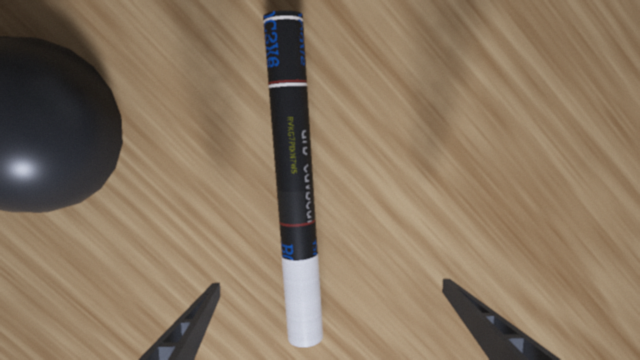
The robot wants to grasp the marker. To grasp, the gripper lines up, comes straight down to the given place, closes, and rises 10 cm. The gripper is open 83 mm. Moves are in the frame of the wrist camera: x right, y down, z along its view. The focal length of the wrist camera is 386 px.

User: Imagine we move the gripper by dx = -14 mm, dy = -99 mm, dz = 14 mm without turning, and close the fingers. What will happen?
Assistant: It's held firmly, and lifts cleanly.

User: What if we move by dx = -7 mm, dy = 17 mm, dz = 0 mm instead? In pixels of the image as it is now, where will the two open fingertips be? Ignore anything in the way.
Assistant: [201, 335] and [423, 330]

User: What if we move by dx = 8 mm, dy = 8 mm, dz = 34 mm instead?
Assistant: [257, 284] and [436, 281]
